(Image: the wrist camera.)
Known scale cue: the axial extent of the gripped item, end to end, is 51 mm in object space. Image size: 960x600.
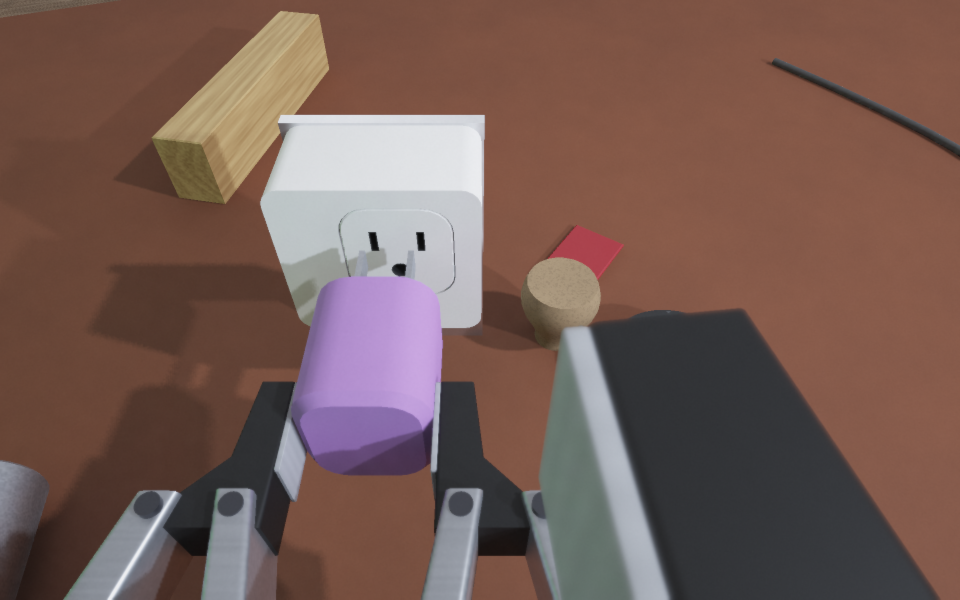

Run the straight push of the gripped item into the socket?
Not yet. Shift the gripped item 1.8 mm right and 1.3 mm closer to the camera. Then guide it straight in.
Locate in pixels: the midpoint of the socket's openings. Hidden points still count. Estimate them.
(399, 255)
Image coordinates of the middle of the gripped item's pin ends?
(390, 271)
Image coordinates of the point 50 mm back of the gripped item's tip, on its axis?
(367, 438)
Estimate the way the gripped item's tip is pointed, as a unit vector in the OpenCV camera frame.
[0.00, -0.74, 0.67]
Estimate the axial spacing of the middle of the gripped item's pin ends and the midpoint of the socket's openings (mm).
5.4 mm
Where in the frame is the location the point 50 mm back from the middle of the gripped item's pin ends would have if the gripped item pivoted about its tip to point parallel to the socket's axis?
(367, 438)
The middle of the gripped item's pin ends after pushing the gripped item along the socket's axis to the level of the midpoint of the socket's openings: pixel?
(392, 257)
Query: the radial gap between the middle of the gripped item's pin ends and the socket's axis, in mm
2.3 mm
